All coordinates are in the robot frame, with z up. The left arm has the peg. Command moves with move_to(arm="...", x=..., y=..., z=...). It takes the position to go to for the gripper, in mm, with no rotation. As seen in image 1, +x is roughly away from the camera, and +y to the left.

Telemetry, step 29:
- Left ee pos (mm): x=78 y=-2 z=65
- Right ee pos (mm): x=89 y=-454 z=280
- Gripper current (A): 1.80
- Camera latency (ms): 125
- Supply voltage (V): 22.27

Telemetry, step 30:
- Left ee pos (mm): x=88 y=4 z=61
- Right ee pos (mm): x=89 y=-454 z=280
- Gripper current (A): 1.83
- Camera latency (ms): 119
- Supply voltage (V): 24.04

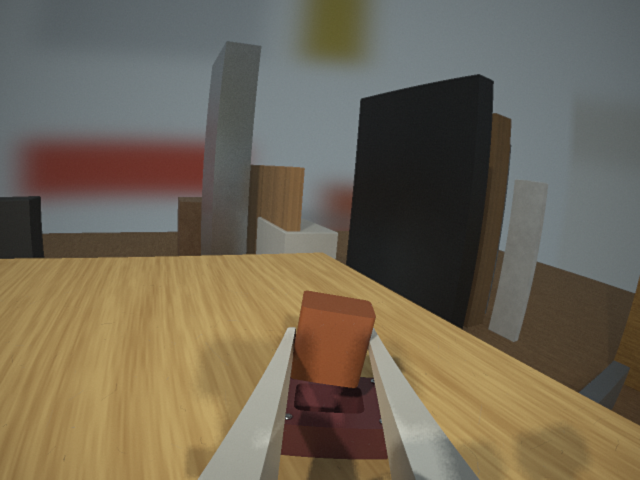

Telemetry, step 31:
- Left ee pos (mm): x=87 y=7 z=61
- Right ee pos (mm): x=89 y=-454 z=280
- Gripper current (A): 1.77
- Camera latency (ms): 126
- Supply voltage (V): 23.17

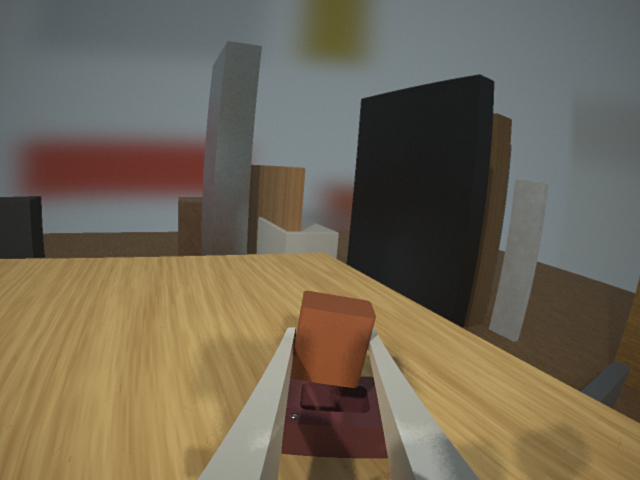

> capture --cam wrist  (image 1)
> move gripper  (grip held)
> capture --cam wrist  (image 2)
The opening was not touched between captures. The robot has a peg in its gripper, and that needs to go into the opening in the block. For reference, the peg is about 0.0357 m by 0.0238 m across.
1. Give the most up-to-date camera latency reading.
126 ms
